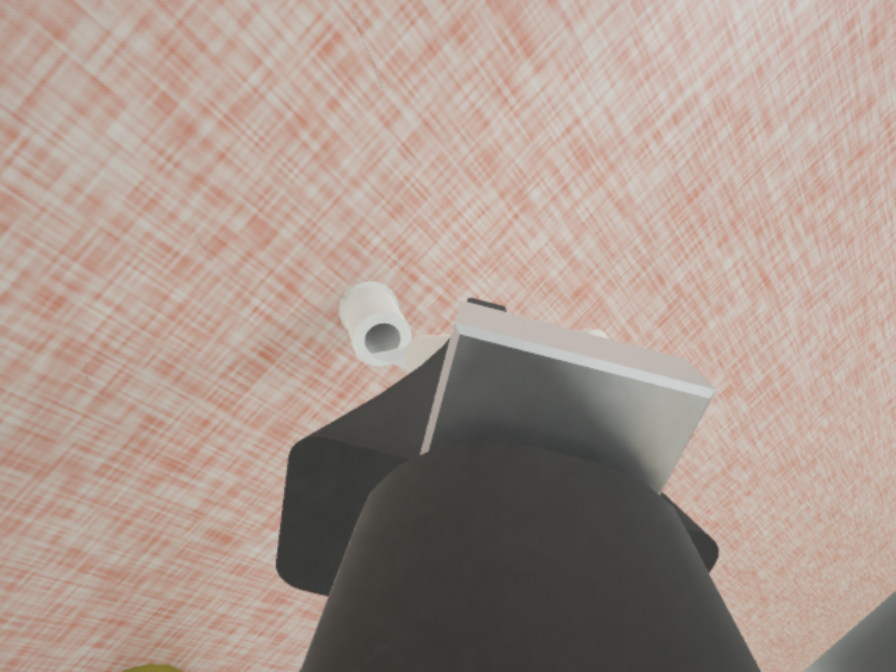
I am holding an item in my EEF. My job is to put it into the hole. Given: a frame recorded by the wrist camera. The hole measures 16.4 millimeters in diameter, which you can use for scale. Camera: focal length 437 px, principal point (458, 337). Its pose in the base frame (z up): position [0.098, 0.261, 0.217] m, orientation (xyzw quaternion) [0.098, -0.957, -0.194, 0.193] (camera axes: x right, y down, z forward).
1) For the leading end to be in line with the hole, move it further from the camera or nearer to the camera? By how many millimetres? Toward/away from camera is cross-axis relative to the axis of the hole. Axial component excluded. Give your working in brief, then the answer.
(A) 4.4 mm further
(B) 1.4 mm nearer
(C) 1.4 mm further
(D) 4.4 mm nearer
Leading end at (373, 356), hole at (382, 339)
Gap along the axis ≈ 2.9 mm
Pushed straight in, it lands at (372, 353)
Its miss has a component of 8.6 px further from the camera
Scale that way ≈ 1.97 px/mm
Offset = 8.6 / 1.97 = 4.4 mm
Answer: D

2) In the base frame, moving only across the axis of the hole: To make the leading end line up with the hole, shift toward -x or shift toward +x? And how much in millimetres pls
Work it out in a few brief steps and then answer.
Move to the right ≈ 6.6 mm, along [-0.86, -0.52, 0.00]
Move further from the camera ≈ -4.4 mm, along [-0.52, 0.86, 0.00]
x: 6.6 × -0.86 + -4.4 × -0.52 = -3.4 mm
Answer: 3.4 mm -x

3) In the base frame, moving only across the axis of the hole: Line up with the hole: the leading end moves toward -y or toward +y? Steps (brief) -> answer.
Move to the right ≈ 6.6 mm, along [-0.86, -0.52, 0.00]
Move further from the camera ≈ -4.4 mm, along [-0.52, 0.86, 0.00]
y: 6.6 × -0.52 + -4.4 × 0.86 = -7.2 mm
Answer: -y

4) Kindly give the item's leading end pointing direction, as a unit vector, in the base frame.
[0.30, 0.44, -0.85]

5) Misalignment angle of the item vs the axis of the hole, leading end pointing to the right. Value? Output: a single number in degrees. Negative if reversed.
-29

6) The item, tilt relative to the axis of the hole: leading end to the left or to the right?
left

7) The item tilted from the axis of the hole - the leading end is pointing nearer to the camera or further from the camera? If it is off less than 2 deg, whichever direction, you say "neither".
further
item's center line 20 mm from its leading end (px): (398, 356)
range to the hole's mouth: 19.9 cm
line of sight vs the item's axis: 31 deg
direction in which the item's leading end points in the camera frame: [-0.66, 0.02, 0.75]
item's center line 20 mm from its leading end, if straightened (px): (381, 378)
